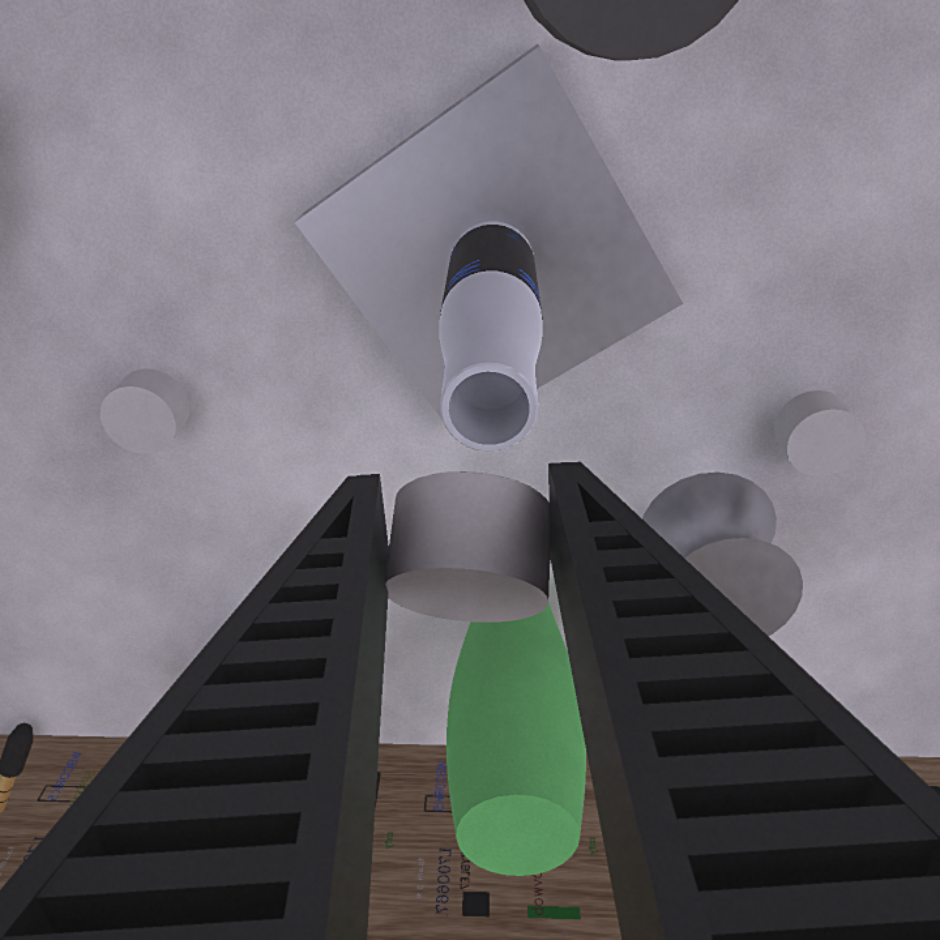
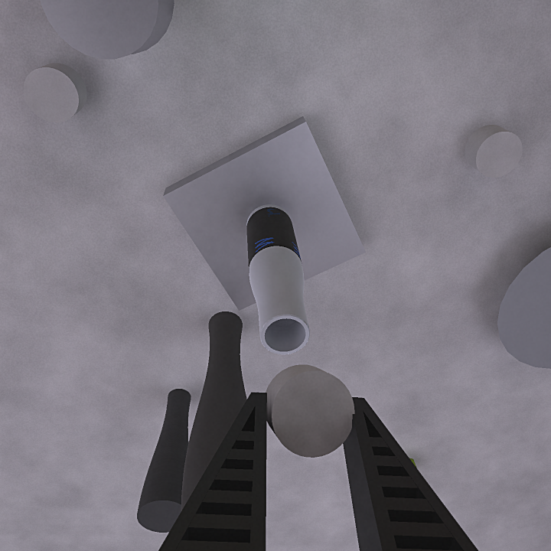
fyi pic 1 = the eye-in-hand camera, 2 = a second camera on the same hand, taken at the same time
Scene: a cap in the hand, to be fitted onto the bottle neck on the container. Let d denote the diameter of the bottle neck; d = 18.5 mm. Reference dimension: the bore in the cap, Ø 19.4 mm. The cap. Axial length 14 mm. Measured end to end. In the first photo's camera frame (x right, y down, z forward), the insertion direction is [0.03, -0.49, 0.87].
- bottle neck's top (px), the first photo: (489, 409)
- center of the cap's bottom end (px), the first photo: (473, 506)
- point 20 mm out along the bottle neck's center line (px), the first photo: (487, 460)
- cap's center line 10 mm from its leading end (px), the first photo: (468, 568)
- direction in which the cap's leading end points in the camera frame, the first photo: [0.08, -0.89, 0.45]
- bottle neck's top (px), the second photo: (285, 335)
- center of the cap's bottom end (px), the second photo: (301, 403)
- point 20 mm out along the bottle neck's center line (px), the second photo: (290, 372)
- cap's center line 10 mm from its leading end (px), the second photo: (309, 410)
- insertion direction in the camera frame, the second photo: [-0.07, -0.50, 0.86]
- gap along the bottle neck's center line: 3.43 cm
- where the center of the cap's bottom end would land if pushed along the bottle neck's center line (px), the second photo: (290, 335)
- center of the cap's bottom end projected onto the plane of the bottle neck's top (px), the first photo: (478, 409)
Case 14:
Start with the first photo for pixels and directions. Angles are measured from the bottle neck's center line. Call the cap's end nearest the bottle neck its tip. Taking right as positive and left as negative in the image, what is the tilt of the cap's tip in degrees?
2°
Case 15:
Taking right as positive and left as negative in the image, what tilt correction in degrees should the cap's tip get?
-2°
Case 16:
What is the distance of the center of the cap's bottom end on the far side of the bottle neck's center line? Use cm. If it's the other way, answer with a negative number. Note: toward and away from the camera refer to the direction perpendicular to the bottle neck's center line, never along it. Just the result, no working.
0.01
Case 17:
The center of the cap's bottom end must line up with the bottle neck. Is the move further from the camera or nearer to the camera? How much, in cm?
0.01 cm nearer
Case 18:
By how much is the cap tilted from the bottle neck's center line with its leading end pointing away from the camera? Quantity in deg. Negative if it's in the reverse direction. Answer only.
-34
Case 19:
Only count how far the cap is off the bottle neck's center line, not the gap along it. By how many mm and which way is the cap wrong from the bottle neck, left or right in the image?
2.0 mm left
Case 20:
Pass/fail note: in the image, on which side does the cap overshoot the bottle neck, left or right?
Left
